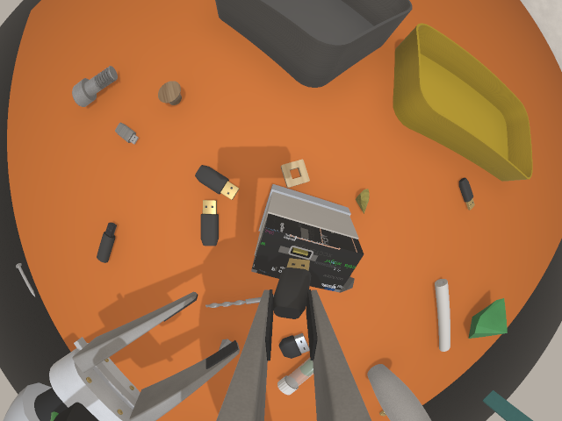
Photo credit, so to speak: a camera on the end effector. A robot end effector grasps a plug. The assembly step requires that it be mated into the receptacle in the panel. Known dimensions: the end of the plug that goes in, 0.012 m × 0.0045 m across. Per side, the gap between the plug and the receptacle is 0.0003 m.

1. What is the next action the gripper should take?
Swing the plug's rear end 8° right and 4° away from the camera, pivoting on its tip. Turn it 18° clockwise, as seen from its rear end. Move the plug 1.0 mm right. Then slide it straight in.
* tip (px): [299, 262]
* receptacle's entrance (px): [301, 252]
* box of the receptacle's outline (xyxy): [289, 246, 312, 258]
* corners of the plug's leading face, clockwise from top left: [289, 257], [310, 260], [309, 266], [289, 263]
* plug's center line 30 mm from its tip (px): [290, 298]
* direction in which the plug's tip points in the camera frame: [0.20, -0.39, 0.90]
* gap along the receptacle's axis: 8.9 mm
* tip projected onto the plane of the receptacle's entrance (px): [299, 252]
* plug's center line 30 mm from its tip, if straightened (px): [299, 301]
